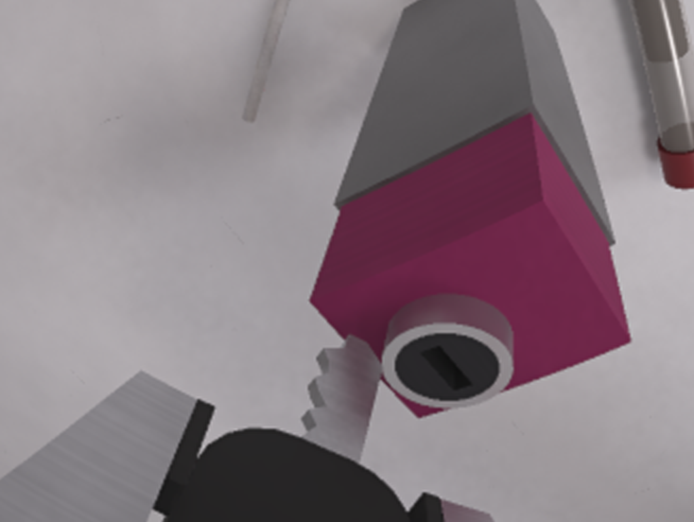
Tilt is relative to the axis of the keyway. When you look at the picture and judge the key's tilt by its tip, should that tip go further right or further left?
The tip should go further left.
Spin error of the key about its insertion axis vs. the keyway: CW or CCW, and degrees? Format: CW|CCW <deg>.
CCW 30
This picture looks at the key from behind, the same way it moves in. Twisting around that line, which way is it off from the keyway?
Counterclockwise.
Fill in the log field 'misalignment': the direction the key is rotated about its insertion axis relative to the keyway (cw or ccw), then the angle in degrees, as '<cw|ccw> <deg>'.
ccw 30
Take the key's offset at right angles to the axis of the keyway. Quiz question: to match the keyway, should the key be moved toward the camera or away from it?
Away from it
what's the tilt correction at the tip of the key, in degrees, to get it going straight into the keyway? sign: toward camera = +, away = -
+2°
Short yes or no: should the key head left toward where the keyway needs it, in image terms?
No
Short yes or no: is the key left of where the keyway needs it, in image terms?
Yes
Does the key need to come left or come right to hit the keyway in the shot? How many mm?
Right, 13.3 mm
